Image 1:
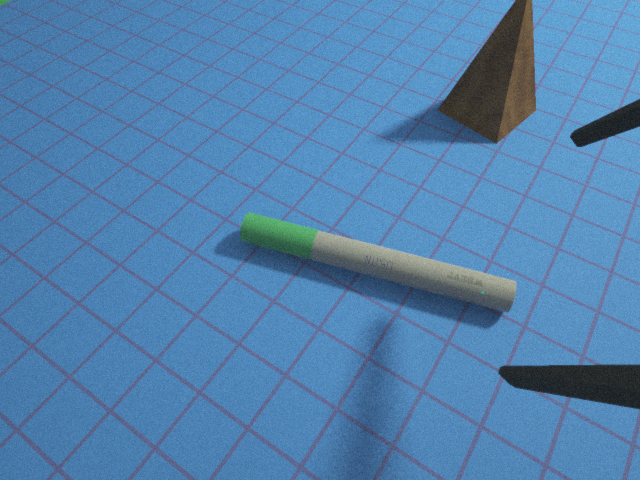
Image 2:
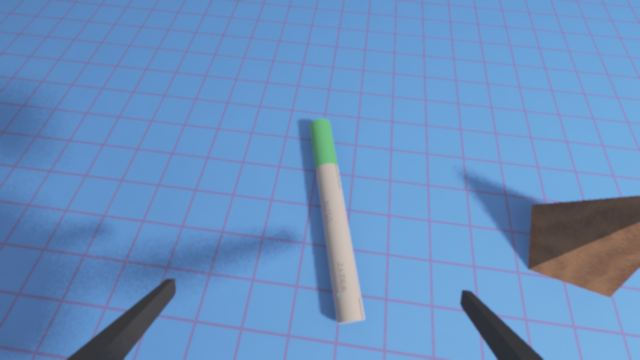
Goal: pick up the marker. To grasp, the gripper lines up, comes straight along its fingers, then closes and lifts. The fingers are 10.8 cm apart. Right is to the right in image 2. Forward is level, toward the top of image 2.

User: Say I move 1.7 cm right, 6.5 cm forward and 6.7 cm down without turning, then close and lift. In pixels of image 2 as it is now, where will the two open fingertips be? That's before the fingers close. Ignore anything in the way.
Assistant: (262, 202) and (424, 208)

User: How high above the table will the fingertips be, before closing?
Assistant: 0.9 cm

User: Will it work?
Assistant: Yes
